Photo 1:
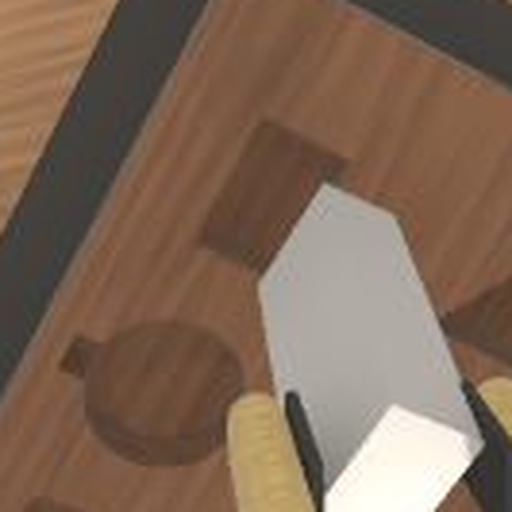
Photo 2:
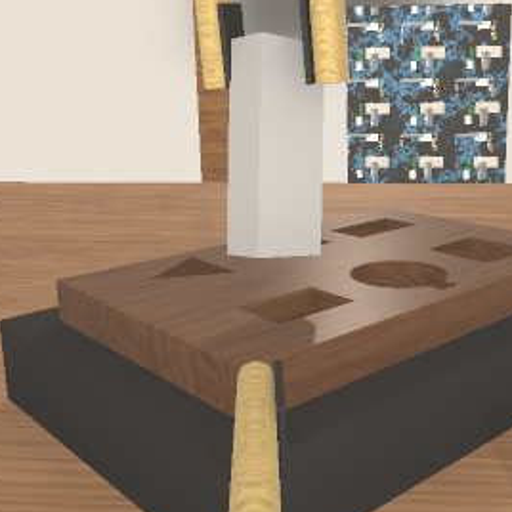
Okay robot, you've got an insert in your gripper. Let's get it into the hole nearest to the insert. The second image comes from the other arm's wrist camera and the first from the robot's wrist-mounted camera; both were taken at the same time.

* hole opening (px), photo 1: (272, 204)
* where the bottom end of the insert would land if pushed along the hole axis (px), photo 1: (317, 227)
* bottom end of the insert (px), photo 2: (274, 254)
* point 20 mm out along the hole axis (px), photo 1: (281, 238)
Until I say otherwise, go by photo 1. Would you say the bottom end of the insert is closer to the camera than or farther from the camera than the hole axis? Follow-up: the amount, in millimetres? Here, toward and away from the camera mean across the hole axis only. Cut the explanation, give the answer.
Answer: farther, 7.3 mm
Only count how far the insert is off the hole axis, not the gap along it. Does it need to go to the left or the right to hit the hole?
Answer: left
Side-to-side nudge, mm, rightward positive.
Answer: -7.0 mm
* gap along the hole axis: 13.4 mm
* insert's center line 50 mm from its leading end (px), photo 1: (373, 423)
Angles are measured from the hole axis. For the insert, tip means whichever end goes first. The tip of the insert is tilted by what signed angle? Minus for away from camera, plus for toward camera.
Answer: +10.3°
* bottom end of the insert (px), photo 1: (325, 251)
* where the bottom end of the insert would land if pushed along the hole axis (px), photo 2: (275, 296)
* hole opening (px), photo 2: (296, 304)
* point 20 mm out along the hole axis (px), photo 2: (294, 239)
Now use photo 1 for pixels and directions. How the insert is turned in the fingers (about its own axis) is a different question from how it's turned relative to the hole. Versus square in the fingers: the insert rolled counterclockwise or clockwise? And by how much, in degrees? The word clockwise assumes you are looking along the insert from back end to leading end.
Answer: clockwise, 29.3°
